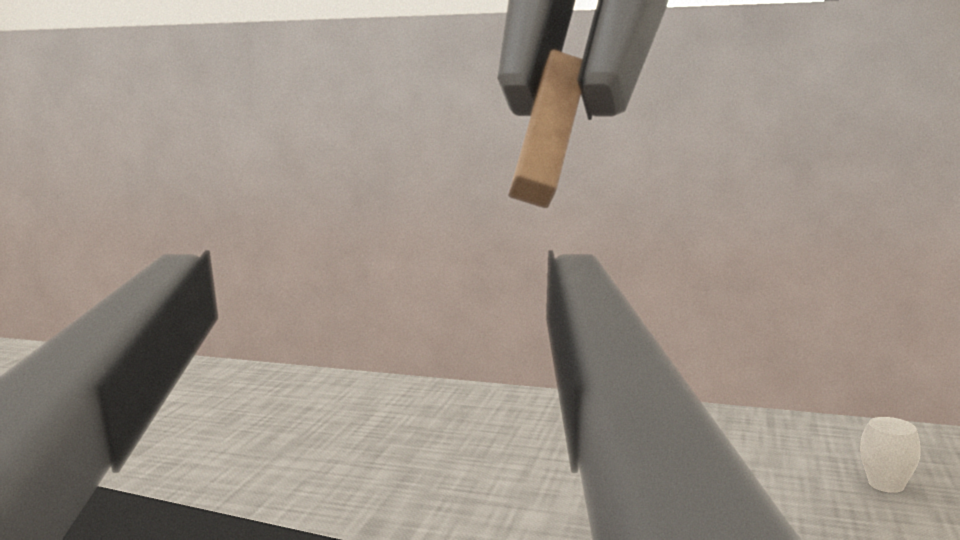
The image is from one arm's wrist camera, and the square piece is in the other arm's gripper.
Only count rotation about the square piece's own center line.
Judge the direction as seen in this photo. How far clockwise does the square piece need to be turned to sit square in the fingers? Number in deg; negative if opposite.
-27
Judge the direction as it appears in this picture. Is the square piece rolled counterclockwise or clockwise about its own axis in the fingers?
clockwise
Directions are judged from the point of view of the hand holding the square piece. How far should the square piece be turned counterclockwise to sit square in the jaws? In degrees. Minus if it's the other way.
-27
